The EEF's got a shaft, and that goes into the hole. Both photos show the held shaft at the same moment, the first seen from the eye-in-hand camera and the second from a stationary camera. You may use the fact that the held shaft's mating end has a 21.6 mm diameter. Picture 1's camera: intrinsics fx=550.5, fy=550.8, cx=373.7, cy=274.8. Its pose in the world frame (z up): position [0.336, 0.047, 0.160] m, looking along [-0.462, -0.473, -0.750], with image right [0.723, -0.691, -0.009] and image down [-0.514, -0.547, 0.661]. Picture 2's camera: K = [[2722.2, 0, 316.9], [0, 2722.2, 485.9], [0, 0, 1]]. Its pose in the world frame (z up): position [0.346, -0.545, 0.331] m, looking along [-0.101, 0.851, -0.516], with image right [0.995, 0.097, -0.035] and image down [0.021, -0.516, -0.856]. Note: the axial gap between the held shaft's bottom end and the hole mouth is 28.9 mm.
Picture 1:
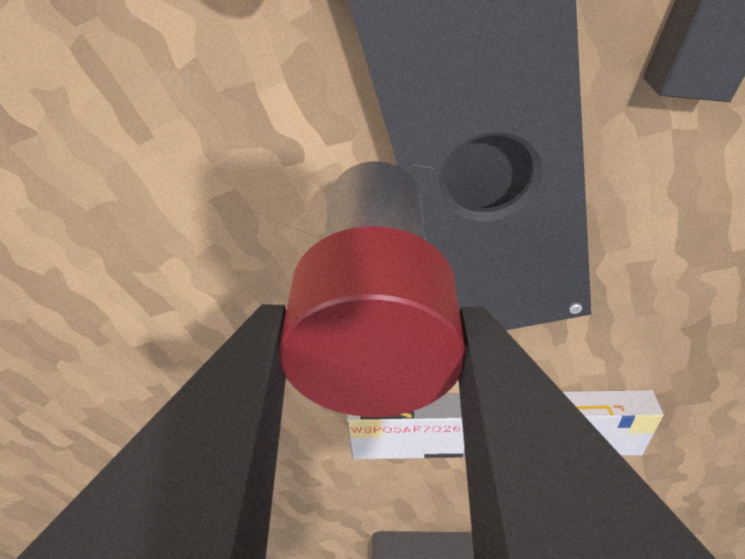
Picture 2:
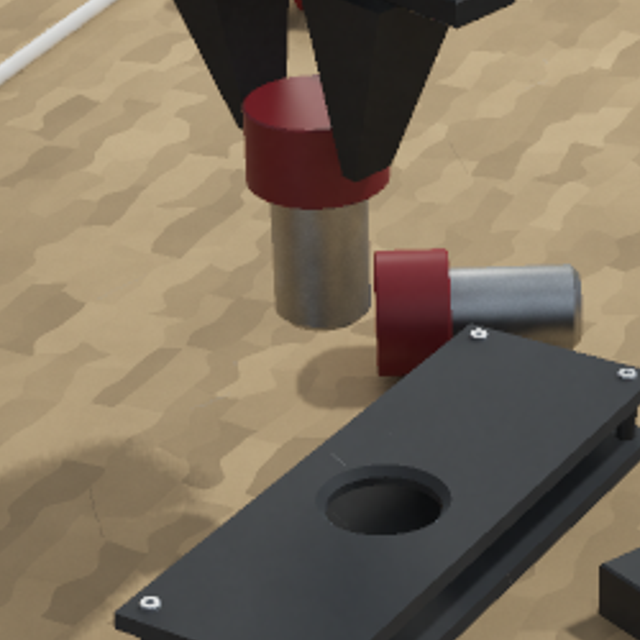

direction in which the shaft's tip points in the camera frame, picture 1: [0.01, -0.66, 0.75]
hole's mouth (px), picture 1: (490, 179)
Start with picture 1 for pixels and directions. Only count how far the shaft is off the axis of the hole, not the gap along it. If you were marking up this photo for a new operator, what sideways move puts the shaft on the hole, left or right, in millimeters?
Right, 30.2 mm
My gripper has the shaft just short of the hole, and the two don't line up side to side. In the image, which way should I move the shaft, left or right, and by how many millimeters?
Right, 30.2 mm
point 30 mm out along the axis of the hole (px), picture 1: (508, 242)
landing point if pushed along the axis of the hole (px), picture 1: (376, 139)
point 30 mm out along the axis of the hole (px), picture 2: (380, 379)
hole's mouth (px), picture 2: (383, 499)
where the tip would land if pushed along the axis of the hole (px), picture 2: (327, 424)
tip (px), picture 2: (323, 313)
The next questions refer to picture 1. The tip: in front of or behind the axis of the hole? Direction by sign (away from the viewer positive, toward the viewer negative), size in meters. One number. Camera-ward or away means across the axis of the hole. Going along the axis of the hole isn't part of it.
-0.0191
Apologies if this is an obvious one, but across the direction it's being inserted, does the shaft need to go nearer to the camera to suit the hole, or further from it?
further
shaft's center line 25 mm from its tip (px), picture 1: (374, 264)
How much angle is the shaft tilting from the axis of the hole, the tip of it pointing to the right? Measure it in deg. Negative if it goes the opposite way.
0
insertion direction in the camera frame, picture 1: [0.01, -0.66, 0.75]
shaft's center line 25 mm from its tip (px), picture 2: (319, 211)
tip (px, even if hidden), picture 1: (375, 197)
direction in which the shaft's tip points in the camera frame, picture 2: [0.04, 0.86, 0.51]
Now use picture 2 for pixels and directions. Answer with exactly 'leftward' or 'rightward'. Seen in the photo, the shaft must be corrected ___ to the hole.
rightward
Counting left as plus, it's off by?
12.0 mm
